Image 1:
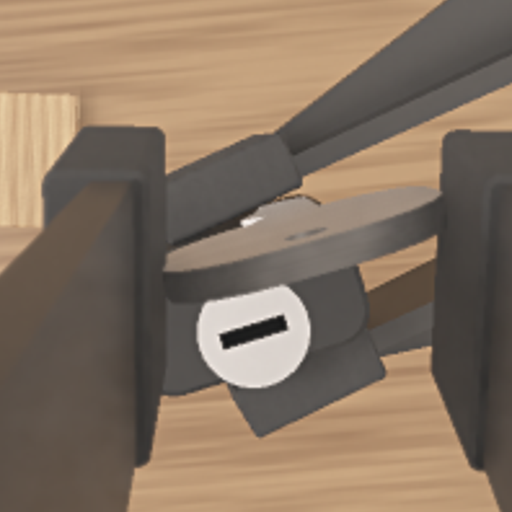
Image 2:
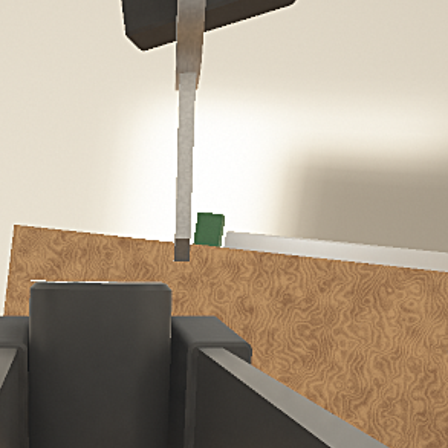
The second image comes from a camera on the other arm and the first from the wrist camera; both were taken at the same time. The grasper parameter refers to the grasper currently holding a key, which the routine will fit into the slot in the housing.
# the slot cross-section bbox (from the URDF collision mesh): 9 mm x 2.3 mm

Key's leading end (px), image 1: (270, 212)
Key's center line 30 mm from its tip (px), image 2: (188, 28)
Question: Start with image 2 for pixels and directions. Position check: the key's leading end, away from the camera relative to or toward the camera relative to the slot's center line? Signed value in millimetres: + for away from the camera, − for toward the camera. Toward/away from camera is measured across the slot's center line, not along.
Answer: -7.0
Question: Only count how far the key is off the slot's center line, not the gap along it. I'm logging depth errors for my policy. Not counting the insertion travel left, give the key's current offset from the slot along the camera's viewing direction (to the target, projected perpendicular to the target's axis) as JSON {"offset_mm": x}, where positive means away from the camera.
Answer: {"offset_mm": -7.0}
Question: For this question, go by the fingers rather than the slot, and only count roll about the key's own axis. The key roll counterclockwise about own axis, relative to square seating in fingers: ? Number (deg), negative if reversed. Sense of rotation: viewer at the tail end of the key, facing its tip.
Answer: 16
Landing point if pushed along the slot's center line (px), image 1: (269, 210)
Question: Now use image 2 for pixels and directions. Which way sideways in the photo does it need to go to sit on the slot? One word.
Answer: left
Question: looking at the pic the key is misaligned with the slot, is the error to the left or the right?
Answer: to the right
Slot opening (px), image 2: (78, 281)
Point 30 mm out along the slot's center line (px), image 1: (263, 385)
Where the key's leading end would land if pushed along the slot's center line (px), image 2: (180, 283)
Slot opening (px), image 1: (253, 332)
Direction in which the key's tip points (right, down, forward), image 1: [-0.05, -0.05, 1.00]
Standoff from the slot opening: 3.0 mm
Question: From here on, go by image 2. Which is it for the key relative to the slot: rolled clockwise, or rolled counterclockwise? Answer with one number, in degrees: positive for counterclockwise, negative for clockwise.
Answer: -2
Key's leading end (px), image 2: (181, 261)
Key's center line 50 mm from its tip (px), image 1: (317, 257)
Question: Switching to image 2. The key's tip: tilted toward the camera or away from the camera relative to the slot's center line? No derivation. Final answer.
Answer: Away
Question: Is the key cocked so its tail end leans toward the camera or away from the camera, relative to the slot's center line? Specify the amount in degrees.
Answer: Toward, 2°
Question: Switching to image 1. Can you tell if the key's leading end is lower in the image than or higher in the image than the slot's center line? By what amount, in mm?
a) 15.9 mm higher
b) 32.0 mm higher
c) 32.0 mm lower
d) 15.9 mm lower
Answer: a
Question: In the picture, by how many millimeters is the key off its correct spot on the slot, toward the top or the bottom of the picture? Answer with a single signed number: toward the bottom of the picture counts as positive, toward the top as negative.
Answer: -15.9 mm
